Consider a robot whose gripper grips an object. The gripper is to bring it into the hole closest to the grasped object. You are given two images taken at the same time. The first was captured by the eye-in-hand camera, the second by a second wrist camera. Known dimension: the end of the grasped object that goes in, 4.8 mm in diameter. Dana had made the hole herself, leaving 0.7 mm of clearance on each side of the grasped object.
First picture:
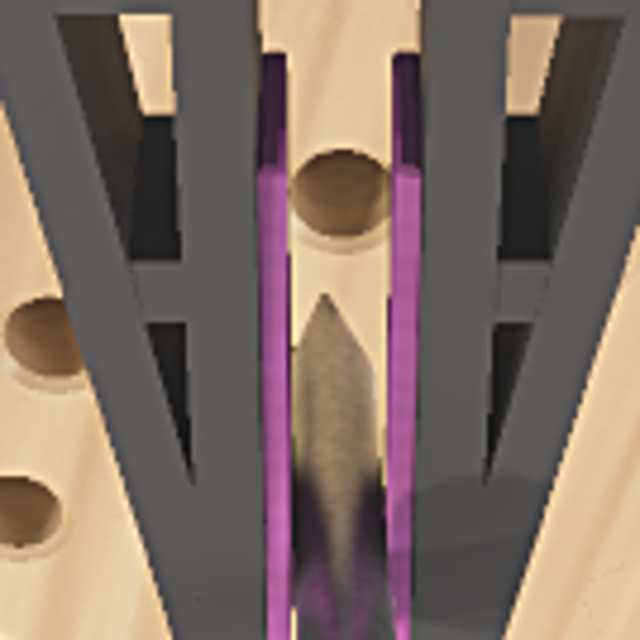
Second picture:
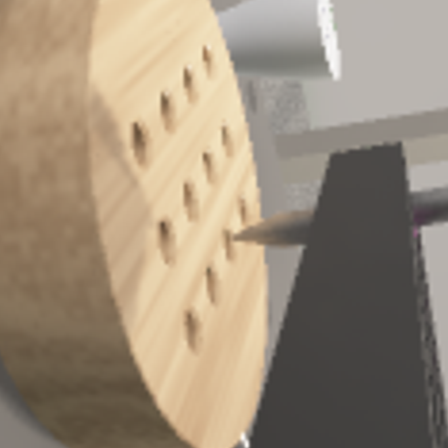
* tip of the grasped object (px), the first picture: [324, 298]
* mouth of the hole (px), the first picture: [342, 201]
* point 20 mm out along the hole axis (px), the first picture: [342, 421]
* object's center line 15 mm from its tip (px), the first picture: [335, 467]
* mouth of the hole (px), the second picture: [167, 241]
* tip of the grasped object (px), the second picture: [231, 237]
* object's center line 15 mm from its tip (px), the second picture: [337, 222]
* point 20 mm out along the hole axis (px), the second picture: [308, 223]
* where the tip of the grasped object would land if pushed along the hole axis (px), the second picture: [170, 245]
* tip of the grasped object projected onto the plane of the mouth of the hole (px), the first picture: [325, 206]
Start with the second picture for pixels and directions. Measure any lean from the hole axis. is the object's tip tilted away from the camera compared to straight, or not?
yes
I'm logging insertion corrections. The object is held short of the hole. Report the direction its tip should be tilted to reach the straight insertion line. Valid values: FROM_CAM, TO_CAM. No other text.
TO_CAM
